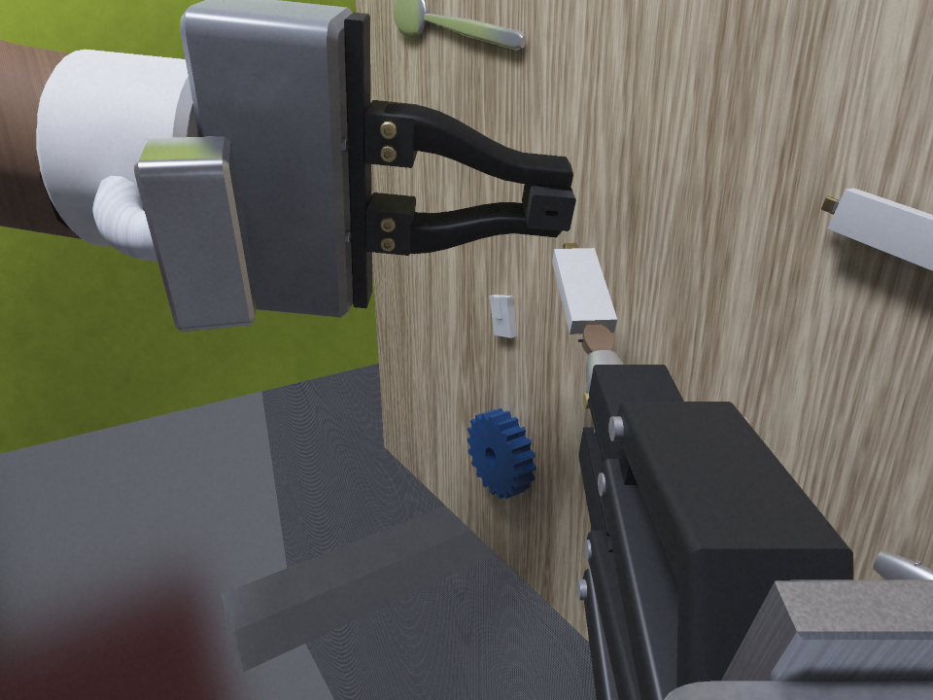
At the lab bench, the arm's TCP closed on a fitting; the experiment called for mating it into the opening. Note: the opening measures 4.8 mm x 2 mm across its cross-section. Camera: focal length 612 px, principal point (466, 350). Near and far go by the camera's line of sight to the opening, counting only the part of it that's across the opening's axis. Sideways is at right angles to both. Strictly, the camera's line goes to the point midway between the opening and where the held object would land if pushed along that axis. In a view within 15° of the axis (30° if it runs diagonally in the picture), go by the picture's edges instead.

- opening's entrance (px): (551, 213)
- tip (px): (570, 245)
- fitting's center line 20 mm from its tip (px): (582, 287)
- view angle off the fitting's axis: 40.2°
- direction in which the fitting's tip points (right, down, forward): [-0.06, -0.74, 0.67]
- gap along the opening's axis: 25.4 mm
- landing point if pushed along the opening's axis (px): (559, 211)
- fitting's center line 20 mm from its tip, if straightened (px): (580, 277)

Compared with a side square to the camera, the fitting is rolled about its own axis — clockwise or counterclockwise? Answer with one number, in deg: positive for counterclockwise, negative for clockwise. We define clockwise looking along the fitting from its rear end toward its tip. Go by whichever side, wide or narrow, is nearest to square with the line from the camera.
-20.5

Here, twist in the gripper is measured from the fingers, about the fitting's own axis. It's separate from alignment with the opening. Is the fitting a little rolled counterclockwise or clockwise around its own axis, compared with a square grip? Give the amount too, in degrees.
0.1° clockwise

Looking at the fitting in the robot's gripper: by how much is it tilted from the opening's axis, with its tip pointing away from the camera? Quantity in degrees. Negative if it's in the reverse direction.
-10.8
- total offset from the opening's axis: 2.8 mm
